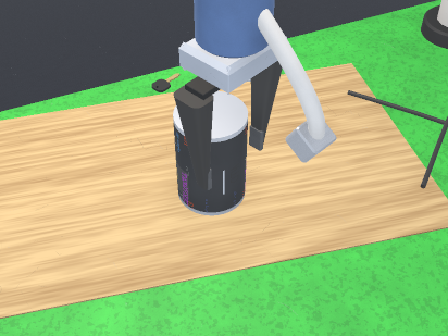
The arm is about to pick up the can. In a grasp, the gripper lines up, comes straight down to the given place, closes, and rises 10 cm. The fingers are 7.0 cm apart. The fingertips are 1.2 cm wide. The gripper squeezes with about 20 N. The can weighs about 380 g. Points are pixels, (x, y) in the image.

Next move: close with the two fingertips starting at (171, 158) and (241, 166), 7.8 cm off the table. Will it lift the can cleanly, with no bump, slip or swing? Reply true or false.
false
